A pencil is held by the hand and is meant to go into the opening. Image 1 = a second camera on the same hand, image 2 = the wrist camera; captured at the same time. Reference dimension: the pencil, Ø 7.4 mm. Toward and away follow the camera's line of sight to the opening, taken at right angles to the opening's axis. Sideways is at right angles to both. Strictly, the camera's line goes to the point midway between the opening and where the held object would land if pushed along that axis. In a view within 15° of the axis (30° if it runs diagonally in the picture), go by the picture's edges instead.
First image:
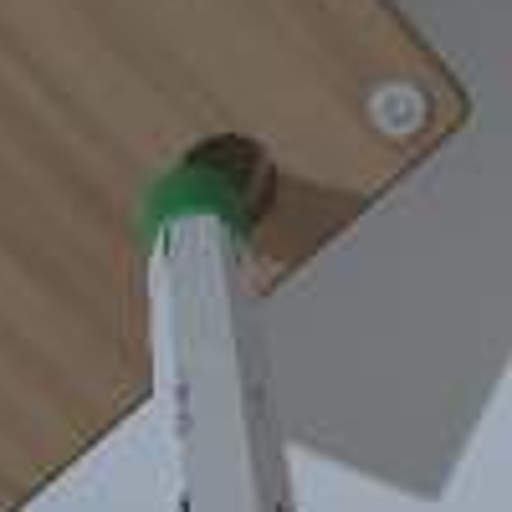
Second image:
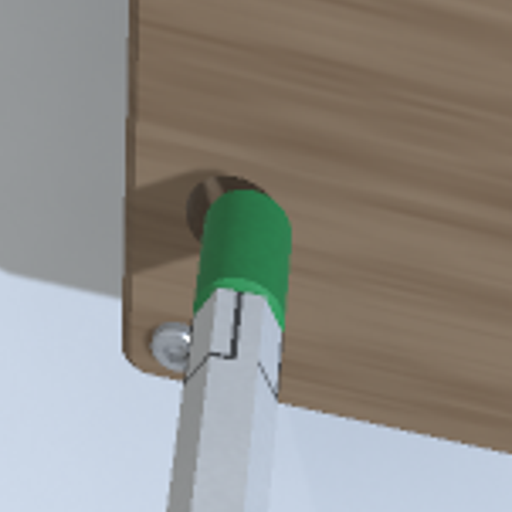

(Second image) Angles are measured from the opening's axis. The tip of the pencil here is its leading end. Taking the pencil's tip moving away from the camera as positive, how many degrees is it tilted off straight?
6°
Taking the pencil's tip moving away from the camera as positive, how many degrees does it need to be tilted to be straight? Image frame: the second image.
-6°
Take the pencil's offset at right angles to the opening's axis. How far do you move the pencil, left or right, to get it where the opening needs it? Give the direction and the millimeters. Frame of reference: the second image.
1.3 mm left
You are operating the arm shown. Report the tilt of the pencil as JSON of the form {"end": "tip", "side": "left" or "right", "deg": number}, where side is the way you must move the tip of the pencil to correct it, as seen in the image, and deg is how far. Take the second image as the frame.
{"end": "tip", "side": "right", "deg": 3}
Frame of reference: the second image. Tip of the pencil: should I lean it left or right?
Right.
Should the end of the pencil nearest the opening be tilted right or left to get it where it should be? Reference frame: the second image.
right
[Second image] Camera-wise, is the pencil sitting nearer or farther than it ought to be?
nearer
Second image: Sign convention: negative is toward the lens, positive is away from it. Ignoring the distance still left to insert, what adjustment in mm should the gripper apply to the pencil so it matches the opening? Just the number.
3.2
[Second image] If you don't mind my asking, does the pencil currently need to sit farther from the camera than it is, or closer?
farther
